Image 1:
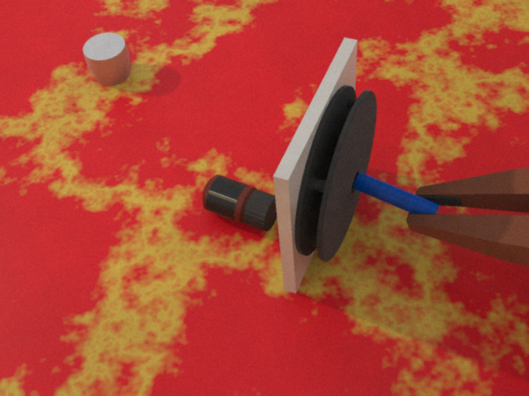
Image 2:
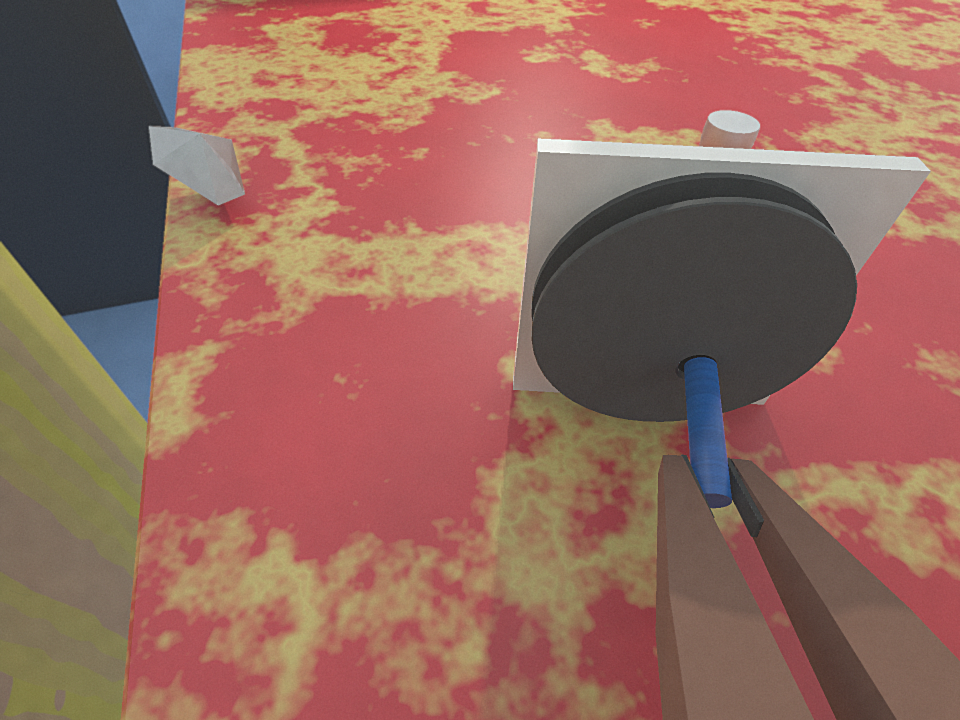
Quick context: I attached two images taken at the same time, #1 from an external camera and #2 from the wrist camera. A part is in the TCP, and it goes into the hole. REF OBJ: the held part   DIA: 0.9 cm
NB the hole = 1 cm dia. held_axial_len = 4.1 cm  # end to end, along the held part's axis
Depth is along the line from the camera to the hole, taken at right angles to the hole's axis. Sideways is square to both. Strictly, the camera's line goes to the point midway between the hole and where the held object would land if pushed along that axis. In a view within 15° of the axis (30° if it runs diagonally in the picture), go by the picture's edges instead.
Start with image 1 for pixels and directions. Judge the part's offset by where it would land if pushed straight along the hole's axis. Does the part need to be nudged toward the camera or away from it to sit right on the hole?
Away from it
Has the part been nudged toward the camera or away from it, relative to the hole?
Toward it
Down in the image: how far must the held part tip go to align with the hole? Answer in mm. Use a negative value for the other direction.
1.4
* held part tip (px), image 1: (357, 180)
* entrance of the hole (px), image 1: (355, 182)
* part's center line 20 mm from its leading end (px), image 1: (394, 196)
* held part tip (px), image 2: (700, 366)
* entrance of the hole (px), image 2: (695, 368)
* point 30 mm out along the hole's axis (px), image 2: (719, 456)
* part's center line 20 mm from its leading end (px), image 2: (705, 426)
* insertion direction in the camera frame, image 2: [0.06, -0.75, 0.65]
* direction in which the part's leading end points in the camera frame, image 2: [0.17, -0.80, 0.58]
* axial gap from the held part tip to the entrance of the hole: 0.8 mm
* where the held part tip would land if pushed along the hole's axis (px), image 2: (699, 364)
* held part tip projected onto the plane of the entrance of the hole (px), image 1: (355, 180)
